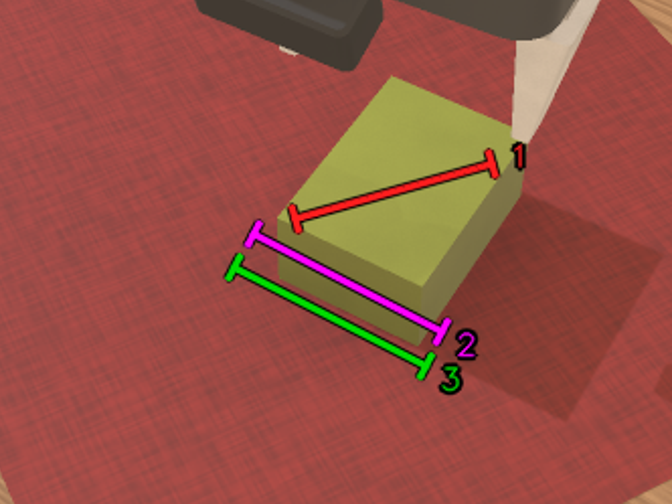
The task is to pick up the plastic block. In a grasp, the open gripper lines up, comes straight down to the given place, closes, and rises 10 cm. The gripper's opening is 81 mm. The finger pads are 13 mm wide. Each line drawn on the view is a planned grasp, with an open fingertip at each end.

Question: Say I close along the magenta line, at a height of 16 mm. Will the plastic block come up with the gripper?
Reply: Yes.
